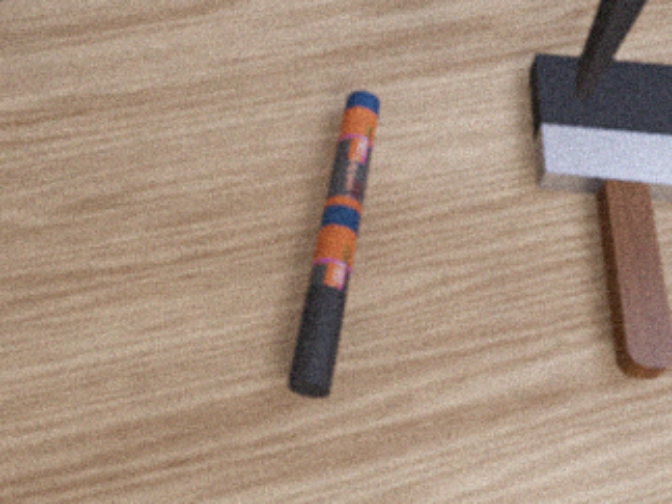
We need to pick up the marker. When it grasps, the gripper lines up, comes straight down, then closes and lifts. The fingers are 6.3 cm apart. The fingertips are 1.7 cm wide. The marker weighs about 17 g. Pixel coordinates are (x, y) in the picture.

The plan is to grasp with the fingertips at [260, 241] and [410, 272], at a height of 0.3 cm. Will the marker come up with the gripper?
Yes
